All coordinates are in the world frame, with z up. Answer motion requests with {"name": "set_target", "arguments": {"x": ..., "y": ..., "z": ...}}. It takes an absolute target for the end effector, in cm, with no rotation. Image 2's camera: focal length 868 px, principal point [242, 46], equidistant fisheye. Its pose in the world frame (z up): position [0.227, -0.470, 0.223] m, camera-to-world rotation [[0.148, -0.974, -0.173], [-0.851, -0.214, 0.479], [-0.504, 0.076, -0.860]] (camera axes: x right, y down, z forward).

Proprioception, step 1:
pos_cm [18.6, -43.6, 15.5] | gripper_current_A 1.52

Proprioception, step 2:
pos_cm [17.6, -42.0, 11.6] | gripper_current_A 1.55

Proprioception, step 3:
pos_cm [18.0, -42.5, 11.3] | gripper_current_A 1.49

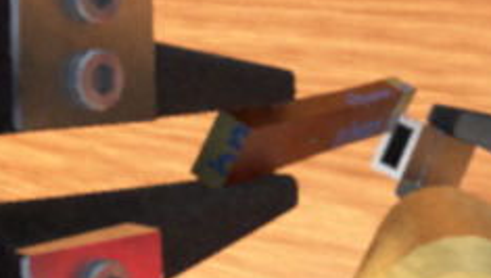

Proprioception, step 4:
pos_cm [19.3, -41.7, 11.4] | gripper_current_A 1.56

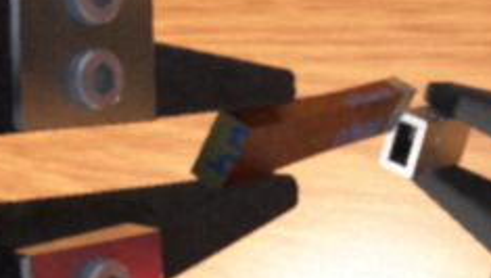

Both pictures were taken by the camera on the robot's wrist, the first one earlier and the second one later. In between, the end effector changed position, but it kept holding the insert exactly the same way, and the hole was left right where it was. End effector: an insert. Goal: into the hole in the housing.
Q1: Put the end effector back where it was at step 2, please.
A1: {"name": "set_target", "arguments": {"x": 17.6, "y": -42.0, "z": 11.6}}

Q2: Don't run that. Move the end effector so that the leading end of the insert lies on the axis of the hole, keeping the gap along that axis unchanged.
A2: {"name": "set_target", "arguments": {"x": 18.4, "y": -41.8, "z": 11.4}}
